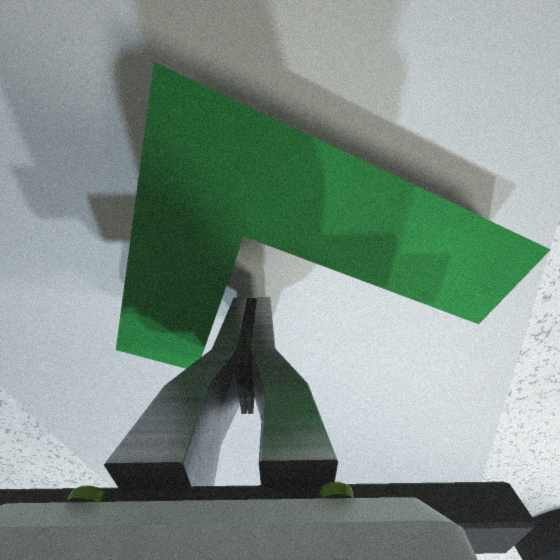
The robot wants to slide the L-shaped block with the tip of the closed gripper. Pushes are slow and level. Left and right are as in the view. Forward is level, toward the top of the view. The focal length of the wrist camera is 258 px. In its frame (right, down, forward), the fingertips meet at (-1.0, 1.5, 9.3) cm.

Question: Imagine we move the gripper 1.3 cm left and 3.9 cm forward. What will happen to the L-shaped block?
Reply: It slides, and turns clockwise by about 35° (seen from above).

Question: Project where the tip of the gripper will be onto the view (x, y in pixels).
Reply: (201, 212)

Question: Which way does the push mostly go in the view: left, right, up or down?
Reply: up
